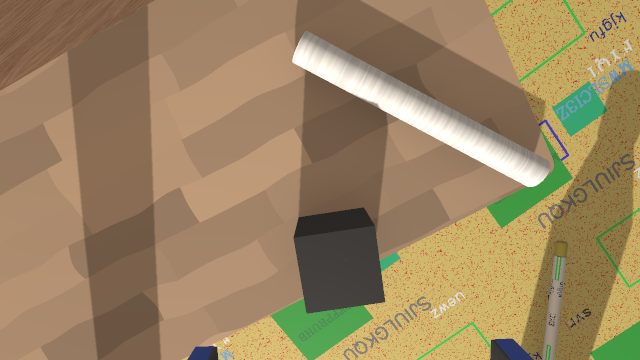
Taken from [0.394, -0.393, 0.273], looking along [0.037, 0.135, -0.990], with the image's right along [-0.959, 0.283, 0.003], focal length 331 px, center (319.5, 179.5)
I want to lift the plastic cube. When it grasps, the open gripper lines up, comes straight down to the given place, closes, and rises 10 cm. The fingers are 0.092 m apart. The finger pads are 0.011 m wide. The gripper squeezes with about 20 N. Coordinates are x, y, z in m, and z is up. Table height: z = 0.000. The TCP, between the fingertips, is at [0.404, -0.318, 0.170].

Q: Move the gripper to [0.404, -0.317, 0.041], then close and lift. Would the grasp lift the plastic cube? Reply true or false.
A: true

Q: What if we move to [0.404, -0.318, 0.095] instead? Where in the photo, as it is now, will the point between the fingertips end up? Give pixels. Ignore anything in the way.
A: [341, 267]

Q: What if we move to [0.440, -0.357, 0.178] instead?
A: [208, 293]

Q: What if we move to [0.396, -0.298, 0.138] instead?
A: [376, 341]

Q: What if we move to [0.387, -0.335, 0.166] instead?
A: [388, 292]

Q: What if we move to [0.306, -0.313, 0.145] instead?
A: [584, 261]
